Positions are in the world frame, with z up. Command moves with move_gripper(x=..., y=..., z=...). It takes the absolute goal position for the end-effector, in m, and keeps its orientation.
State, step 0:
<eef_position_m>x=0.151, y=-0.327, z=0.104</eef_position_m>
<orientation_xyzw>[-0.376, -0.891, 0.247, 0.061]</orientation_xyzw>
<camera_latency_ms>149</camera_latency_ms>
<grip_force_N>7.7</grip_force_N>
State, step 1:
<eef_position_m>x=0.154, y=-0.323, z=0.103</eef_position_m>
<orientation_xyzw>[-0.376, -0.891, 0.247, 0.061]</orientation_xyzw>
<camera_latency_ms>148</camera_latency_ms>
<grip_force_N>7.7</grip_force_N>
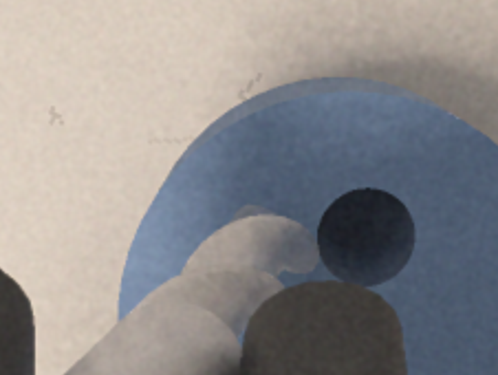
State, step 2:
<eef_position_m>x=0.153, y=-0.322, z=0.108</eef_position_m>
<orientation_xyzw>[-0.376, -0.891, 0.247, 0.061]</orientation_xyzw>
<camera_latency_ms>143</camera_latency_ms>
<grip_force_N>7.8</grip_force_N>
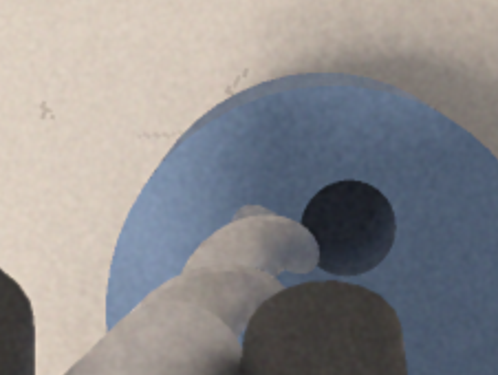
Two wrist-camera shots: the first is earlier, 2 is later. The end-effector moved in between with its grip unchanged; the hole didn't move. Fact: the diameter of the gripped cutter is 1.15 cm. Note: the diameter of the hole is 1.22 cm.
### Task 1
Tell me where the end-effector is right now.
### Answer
x=0.153, y=-0.322, z=0.108
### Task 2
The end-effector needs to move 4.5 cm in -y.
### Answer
move_gripper(x=0.153, y=-0.367, z=0.108)
